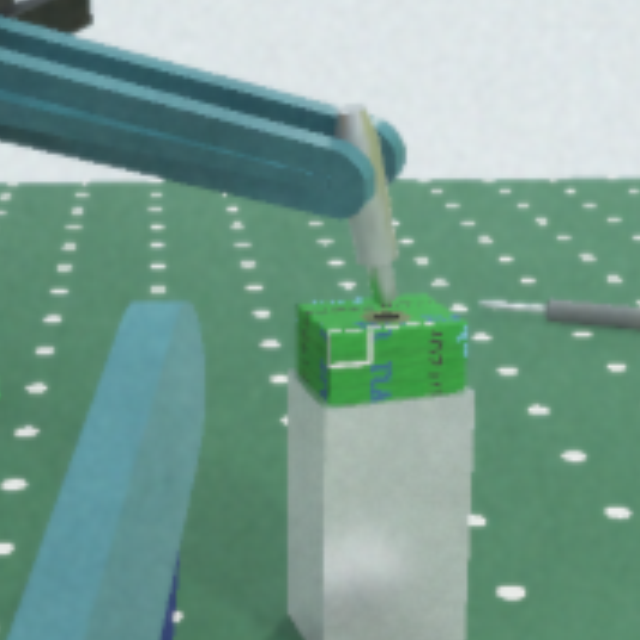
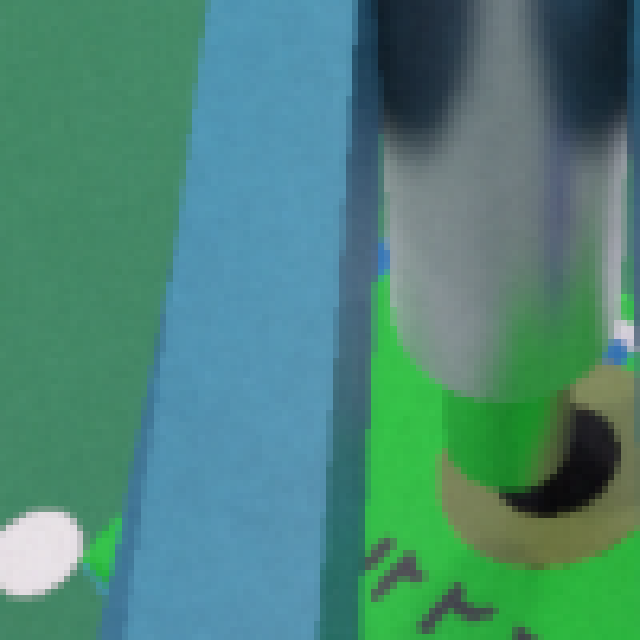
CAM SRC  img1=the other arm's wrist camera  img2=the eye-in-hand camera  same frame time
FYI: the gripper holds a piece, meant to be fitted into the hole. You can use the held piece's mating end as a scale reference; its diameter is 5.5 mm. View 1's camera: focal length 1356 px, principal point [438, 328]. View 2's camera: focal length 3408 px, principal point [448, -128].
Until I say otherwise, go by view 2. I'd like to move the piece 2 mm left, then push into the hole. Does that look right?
No. That move goes the wrong way. Tilt the piece's back end 12.6° left and 8.8° to the far side, pivoting on its bottom. Move the piece 2 mm right. Then guide it straight in.
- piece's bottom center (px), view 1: [385, 301]
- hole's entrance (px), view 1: [386, 317]
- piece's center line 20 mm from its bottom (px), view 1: [370, 219]
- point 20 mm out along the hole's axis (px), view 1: [388, 228]
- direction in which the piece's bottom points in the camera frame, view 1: [0.14, 0.87, 0.48]
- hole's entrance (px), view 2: [556, 460]
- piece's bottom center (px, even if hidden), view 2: [507, 444]
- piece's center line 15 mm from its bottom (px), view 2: [505, 248]
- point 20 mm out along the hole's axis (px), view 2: [428, 183]
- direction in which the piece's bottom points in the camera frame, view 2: [0.02, 0.65, 0.76]
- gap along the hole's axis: 3 mm
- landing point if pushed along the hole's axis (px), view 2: [526, 483]
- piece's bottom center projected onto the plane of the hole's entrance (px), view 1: [385, 315]
